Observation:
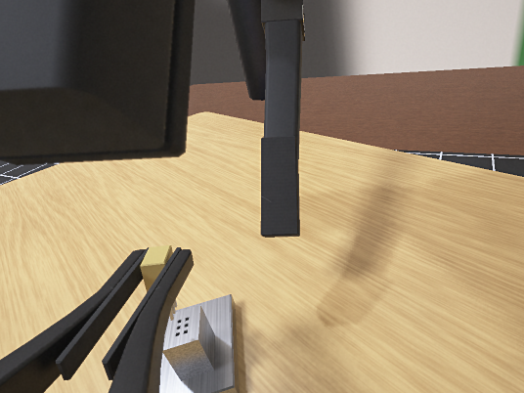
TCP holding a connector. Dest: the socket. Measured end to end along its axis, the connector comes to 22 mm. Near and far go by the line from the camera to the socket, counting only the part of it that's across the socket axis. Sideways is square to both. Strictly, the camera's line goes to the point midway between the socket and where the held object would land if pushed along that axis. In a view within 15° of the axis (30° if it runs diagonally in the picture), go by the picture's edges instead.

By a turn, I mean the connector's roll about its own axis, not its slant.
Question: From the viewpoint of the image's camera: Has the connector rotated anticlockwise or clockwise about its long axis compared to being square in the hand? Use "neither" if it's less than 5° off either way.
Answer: Anticlockwise
